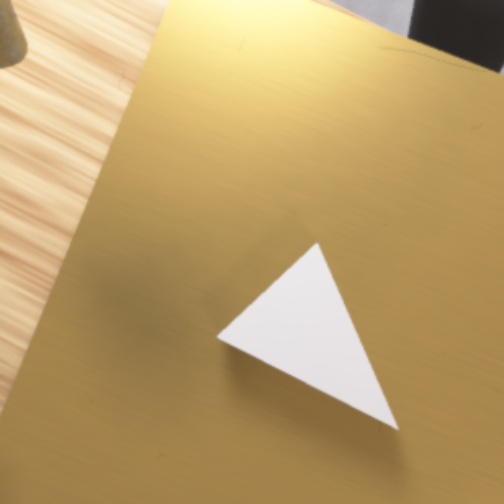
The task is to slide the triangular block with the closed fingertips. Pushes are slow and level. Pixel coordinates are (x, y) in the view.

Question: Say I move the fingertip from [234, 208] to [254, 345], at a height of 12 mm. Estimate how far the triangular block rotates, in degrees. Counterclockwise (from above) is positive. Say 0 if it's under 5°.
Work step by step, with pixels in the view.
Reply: In the view, it goes mostly down.
The center of mass is at [311, 336].
The push's line passes left of the center of mass.
Pushing down, left of the center of mass, turns it counterclockwise.
Answer: 28
